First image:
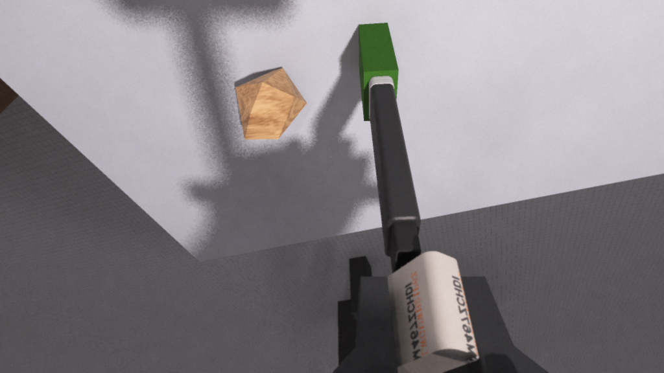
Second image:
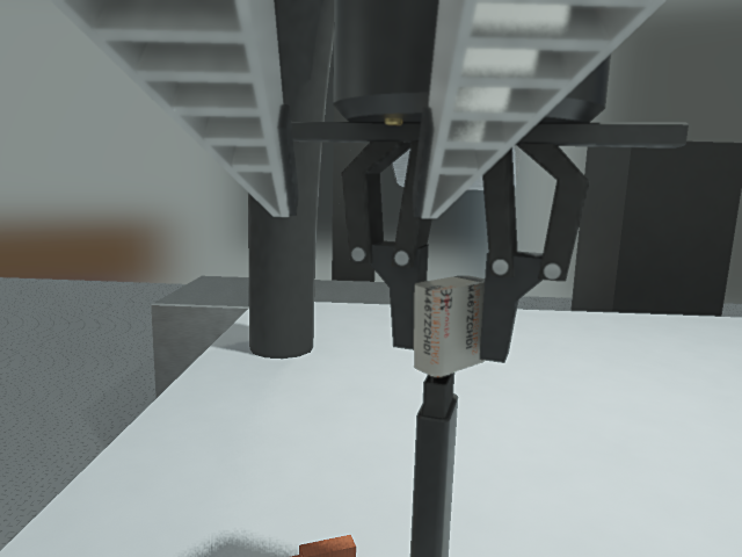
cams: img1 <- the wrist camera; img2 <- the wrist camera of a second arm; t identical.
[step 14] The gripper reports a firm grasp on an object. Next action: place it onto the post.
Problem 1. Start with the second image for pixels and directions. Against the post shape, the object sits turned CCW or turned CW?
CW
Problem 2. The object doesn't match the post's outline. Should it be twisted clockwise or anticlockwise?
anticlockwise
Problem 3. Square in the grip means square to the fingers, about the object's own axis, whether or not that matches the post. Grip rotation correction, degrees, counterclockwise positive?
+31°
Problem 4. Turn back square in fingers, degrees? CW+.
-31°
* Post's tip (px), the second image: [439, 373]
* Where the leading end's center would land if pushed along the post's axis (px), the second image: [449, 373]
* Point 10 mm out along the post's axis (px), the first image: [410, 294]
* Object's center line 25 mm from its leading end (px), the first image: [429, 353]
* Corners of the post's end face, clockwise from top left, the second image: [434, 362], [455, 365], [446, 386], [422, 383]
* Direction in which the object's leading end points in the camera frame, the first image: [0.03, -0.74, 0.68]
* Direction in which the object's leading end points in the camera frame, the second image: [0.00, 0.98, 0.20]
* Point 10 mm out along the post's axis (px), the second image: [441, 345]
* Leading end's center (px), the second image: [450, 364]
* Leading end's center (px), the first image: [417, 272]
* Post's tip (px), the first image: [406, 266]
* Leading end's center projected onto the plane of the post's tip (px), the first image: [416, 263]
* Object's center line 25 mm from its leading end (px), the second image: [452, 291]
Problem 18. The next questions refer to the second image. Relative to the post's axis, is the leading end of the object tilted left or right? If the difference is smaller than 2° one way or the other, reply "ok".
ok
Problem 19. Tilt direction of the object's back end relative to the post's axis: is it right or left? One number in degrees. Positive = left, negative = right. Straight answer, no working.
+2
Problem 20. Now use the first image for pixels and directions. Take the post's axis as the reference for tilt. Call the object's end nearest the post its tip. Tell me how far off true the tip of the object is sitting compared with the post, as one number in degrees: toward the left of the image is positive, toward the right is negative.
-2°
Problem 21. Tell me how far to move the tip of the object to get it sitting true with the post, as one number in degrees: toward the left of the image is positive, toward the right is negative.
2°
